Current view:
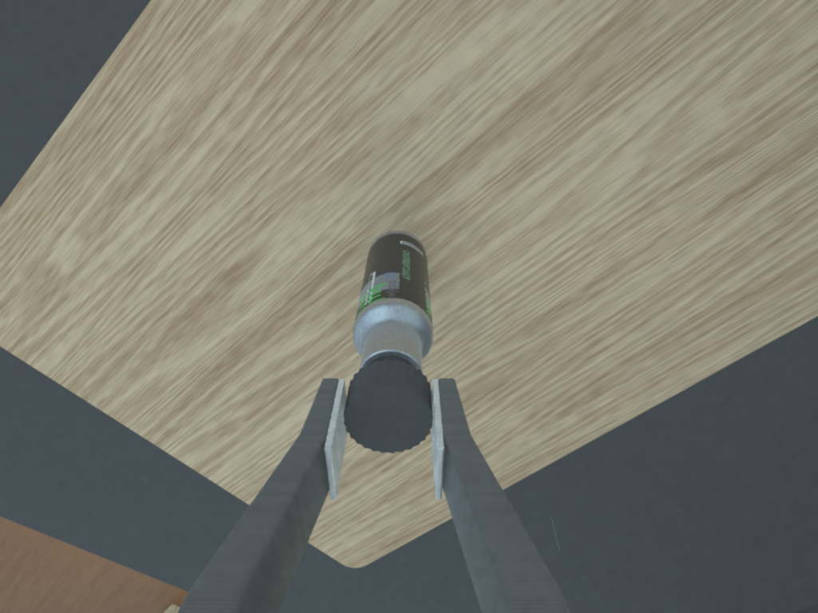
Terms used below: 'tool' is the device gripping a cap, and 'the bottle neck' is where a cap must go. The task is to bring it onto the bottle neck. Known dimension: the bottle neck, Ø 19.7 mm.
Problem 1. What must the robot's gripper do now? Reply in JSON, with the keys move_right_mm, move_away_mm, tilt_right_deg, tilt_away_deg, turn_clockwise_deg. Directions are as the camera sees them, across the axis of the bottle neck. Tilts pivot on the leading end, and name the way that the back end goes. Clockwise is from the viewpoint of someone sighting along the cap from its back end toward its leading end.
{"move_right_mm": 0.0, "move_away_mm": 0.0, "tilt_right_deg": 0, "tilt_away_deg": 0, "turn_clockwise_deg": 0}
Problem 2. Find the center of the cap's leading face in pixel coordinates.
(389, 393)
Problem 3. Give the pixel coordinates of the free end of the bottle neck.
(390, 376)
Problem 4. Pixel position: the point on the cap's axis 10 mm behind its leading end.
(388, 416)
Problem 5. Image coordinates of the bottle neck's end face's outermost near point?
(392, 350)
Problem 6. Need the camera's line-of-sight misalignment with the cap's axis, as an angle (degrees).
40
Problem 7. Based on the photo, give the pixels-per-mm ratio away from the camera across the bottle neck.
2.6
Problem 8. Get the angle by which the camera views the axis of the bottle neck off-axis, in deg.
38
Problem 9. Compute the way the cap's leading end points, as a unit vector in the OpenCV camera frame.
[0.00, -0.49, 0.87]
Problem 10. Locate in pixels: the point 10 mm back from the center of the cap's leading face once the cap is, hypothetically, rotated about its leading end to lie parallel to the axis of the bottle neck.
(388, 416)
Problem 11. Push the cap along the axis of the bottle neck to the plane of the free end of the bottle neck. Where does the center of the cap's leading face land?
(390, 376)
